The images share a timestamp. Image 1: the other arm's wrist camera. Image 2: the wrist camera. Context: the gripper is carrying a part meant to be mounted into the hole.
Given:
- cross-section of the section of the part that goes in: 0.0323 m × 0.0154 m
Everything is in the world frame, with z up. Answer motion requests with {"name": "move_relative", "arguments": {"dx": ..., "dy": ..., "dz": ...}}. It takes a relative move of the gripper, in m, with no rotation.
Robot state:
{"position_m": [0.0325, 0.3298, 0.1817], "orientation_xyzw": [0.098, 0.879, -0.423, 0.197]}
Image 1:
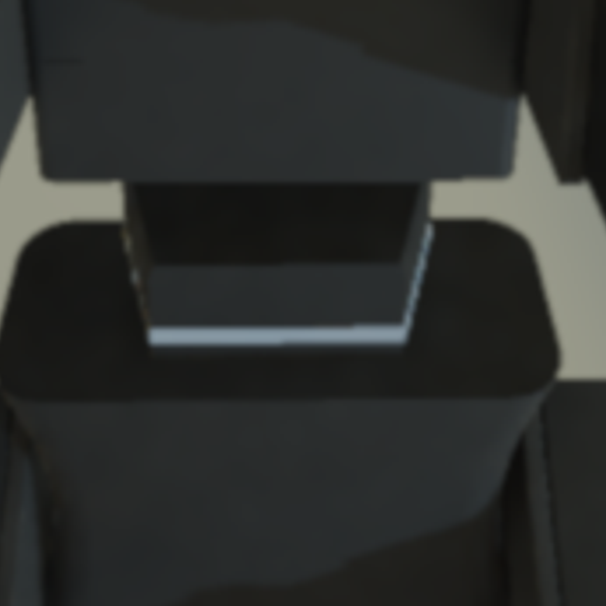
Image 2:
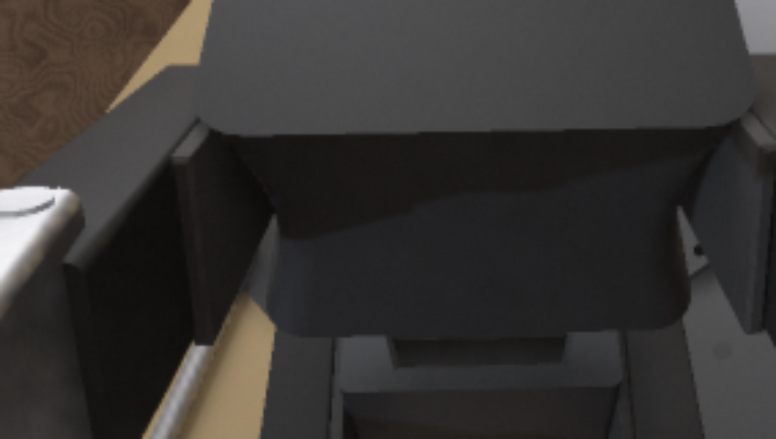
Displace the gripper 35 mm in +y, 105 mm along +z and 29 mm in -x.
{"name": "move_relative", "arguments": {"dx": -0.0290, "dy": 0.0350, "dz": 0.1050}}
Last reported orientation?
[0.098, 0.879, -0.423, 0.197]
